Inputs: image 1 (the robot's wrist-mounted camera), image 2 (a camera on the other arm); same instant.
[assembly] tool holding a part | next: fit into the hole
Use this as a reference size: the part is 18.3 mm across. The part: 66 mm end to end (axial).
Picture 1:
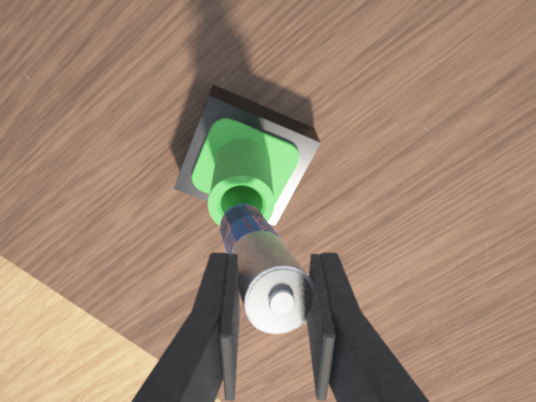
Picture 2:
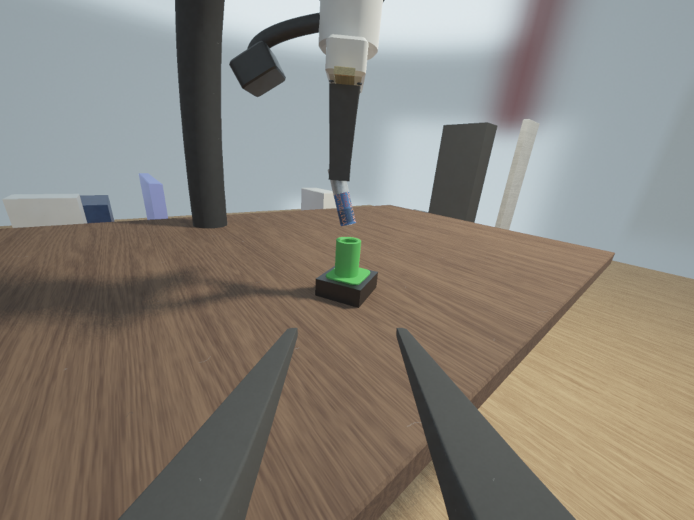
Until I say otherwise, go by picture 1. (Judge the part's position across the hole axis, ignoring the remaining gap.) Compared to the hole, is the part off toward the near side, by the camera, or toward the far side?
Toward the near side, 1.7 mm.
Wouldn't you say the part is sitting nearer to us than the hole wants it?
Yes
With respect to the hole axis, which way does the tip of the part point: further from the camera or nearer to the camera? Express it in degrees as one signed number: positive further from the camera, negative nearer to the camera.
18
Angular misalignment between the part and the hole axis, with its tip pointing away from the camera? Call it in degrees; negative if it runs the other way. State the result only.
18
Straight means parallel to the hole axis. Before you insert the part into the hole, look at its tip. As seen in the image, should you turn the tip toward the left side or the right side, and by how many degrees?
The right side, 9 degrees
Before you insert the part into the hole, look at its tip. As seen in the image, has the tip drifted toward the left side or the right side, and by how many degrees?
The left side, 9 degrees
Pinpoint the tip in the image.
(242, 225)
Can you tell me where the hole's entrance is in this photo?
(241, 205)
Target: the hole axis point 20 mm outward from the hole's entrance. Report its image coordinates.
(240, 231)
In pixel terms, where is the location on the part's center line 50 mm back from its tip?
(268, 276)
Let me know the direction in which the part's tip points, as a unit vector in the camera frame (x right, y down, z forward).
[-0.19, -0.22, 0.96]
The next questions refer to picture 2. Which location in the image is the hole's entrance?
(348, 240)
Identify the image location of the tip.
(348, 224)
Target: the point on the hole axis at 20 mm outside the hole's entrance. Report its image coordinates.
(349, 223)
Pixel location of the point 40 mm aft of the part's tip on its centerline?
(340, 190)
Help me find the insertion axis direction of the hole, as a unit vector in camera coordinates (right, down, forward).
[-0.07, 0.94, 0.34]
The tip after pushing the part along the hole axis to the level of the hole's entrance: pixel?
(347, 239)
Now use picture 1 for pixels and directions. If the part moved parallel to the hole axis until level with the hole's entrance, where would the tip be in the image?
(242, 202)
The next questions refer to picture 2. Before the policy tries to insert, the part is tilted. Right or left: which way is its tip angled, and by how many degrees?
Right, 17 degrees
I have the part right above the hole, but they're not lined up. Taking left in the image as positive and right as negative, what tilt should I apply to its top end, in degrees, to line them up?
-17°
